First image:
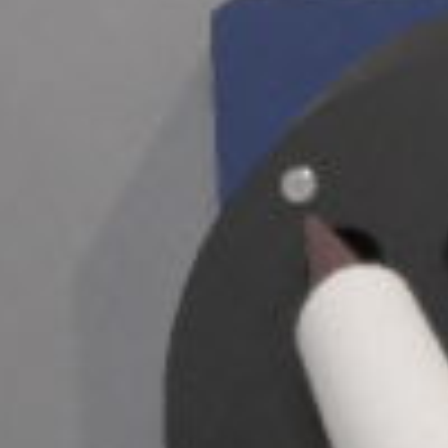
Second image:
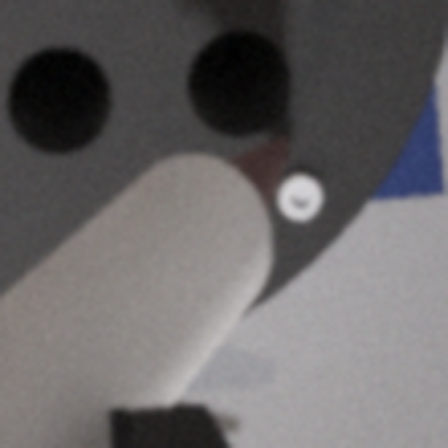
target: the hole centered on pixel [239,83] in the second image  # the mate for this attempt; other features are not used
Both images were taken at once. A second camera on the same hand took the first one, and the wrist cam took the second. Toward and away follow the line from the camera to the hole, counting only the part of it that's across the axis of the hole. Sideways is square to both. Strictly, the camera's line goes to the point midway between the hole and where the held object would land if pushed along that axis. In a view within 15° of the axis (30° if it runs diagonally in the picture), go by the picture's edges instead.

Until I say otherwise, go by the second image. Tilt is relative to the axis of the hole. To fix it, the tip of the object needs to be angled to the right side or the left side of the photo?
It needs to be angled to the left side.

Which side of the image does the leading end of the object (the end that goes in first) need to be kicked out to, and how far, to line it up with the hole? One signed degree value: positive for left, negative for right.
17.7°

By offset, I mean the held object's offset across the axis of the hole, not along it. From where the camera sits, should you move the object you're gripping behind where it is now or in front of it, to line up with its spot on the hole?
In front

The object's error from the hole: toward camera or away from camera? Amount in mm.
Away from camera, 8.8 mm.

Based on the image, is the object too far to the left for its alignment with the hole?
No

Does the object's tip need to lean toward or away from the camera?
It needs to lean toward the camera.
